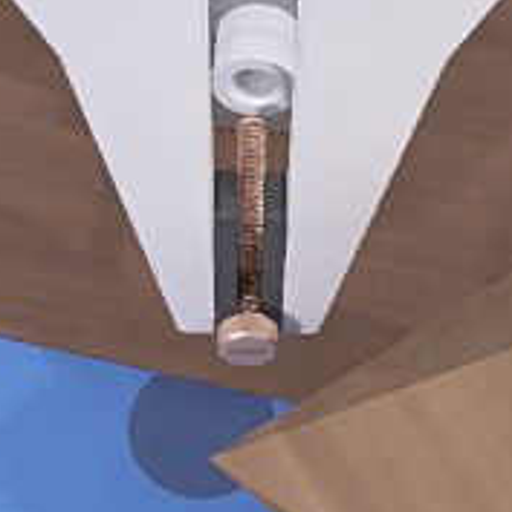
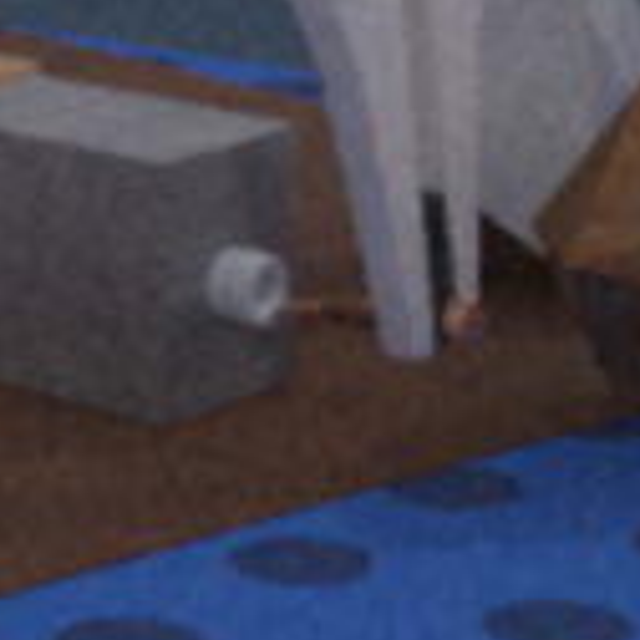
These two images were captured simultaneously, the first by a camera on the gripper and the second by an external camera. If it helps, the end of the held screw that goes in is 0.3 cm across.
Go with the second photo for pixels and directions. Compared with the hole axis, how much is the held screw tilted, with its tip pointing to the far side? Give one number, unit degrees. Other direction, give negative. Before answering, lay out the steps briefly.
Tip at (287, 310)
20 mm back along its center line: (428, 318)
If it were straight, that would be at (422, 341)
The difference has a component of 2.6 px to the far side
At about 4.72 px/mm, that's 2.6 / 4.72 = 0.6 mm
Its tail end leans asin(0.6 / 20) = 2° that way, so its tip points to the near side
=> -2
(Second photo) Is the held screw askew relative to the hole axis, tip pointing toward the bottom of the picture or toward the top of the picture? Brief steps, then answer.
Tip at (287, 310)
20 mm back along its center line: (428, 318)
If it were straight, that would be at (422, 341)
The difference has a component of 24.5 px toward the top of the picture
At about 8.45 px/mm, that's 24.5 / 8.45 = 2.9 mm
Its tail end leans asin(2.9 / 20) = 8° that way, so its tip points toward the bottom of the picture
=> down
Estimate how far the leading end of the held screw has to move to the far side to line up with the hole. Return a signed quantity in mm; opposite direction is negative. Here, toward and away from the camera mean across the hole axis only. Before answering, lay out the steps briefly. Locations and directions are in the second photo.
The second photo: tip at (287, 310), hole at (268, 291)
The first photo: tip at (251, 126), hole at (254, 88)
Let g be the gap along the axis, d the offset away from the second photo's camera, and s the offset downward in the second photo
s ≈ 1.8 mm
In the second photo it looks 2.7 mm out along the axis: 0.81 g + 0.58 d = 2.7
In the first photo it looks 0.0 mm across the axis (right is positive): 0.96 d - 0.28 s = 0.0
Solving: g = 3.0 mm, d = 0.5 mm
=> -0.5
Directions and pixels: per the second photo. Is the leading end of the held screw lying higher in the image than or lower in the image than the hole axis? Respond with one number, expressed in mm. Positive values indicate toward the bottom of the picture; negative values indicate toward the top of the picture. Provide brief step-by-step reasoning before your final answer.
Tip at (287, 310), hole at (268, 291)
Gap along the axis ≈ 3.0 mm
Pushed straight in, it lands at (268, 306)
Its miss has a component of 14.7 px toward the bottom of the picture
Scale that way ≈ 8.19 px/mm
Offset = 14.7 / 8.19 = 1.8 mm
=> 1.8
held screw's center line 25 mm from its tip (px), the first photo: (248, 340)
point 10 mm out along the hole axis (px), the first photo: (245, 178)
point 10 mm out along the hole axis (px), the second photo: (334, 306)
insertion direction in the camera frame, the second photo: [-0.71, -0.06, 0.70]
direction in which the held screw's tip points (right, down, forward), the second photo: [-0.75, 0.07, 0.65]
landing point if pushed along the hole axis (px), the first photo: (254, 100)
